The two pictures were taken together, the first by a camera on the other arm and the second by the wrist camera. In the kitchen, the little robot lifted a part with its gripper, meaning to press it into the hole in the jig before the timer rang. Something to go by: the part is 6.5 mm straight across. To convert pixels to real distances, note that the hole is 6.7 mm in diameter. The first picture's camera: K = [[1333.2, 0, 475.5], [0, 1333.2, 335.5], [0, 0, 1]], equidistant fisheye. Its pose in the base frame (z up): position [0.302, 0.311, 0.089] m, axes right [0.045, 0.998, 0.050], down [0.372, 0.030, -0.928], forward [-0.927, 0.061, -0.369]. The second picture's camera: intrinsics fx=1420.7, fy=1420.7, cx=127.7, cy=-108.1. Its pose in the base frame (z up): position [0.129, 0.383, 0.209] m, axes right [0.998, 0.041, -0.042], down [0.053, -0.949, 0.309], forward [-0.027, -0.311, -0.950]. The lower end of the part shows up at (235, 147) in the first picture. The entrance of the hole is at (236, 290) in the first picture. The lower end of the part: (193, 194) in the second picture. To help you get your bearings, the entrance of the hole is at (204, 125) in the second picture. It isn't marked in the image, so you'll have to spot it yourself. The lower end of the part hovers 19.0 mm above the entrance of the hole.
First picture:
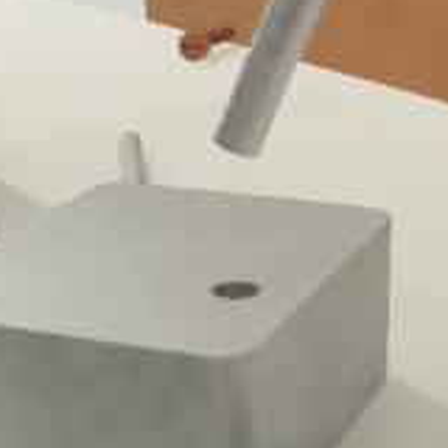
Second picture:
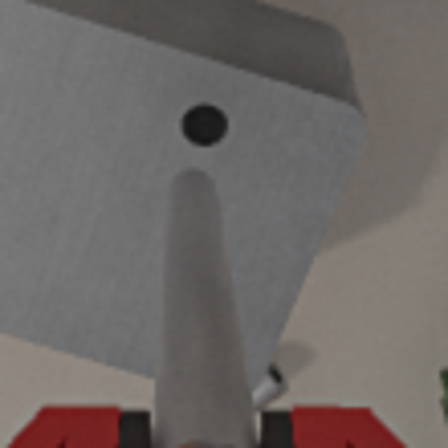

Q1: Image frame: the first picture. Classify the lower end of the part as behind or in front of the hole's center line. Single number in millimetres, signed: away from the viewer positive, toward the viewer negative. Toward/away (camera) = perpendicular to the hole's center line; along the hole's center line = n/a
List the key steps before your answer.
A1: The first picture: leading end at (235, 147), hole at (236, 290)
The second picture: leading end at (193, 194), hole at (204, 125)
Let g be the gap along the axis, d the offset away from the first picture's camera, and s the offset to the right in the first picture
s ≈ 0.1 mm
In the first picture it looks 18.4 mm out along the axis: 0.94 g + 0.34 d = 18.4
In the second picture it looks -1.6 mm across the axis (right is positive): -1.0 d - 0.05 s = -1.6
Solving: g = 19.0 mm, d = 1.6 mm
So: 1.6
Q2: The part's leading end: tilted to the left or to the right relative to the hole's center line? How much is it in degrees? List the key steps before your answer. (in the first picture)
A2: Leading end at (235, 147)
10 mm back along its center line: (264, 77)
If it were straight, that would be at (235, 72)
The difference has a component of 28.5 px to the right
At about 7.82 px/mm, that's 28.5 / 7.82 = 3.6 mm
Its back end leans asin(3.6 / 10) = 21° that way, so its leading end points to the left
So: left, 21 degrees
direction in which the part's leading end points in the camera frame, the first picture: [-0.41, 0.86, 0.31]
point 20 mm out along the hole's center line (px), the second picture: (206, 198)
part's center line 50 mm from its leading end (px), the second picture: (197, 275)
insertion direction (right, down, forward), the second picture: [0.04, -0.31, 0.95]
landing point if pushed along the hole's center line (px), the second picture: (193, 125)
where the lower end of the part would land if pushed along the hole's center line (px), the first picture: (236, 286)
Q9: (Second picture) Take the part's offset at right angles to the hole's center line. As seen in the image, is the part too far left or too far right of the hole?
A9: Too far left
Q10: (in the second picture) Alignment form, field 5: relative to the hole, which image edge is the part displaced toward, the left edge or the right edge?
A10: Left edge
